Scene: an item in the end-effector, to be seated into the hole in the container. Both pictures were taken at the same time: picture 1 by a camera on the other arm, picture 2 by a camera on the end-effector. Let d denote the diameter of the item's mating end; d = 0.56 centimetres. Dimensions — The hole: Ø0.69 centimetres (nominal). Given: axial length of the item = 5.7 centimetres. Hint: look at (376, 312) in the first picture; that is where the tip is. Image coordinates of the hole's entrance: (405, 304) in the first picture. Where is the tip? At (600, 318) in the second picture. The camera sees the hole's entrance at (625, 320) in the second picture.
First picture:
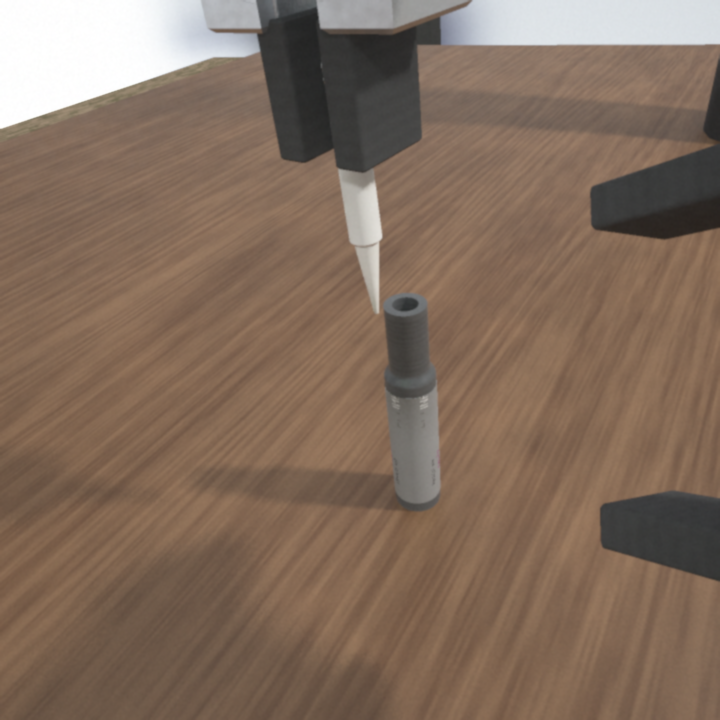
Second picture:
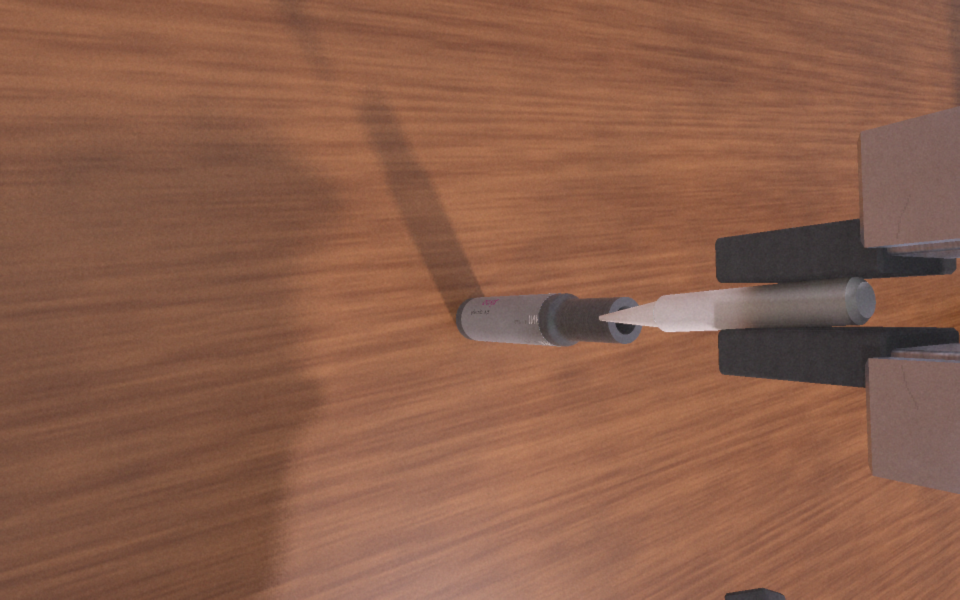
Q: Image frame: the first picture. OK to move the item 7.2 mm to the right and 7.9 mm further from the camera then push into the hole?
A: Not yet. Tilt the item's back end 2° to the right, pivoting on its tip. Then make that move, and slide it straight in.
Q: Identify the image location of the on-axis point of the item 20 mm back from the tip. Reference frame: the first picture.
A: (365, 235)
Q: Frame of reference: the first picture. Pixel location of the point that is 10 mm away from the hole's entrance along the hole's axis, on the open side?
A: (402, 269)
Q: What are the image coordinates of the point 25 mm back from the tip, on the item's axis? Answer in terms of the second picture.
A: (689, 312)
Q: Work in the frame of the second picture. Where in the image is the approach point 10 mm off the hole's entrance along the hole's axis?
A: (657, 320)
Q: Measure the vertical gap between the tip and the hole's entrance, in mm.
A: 3.2
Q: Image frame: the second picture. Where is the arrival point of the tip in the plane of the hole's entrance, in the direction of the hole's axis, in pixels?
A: (591, 318)
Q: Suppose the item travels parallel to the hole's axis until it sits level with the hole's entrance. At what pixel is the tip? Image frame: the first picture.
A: (377, 323)
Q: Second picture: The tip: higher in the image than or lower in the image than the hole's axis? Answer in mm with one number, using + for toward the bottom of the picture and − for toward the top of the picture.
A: -0.5
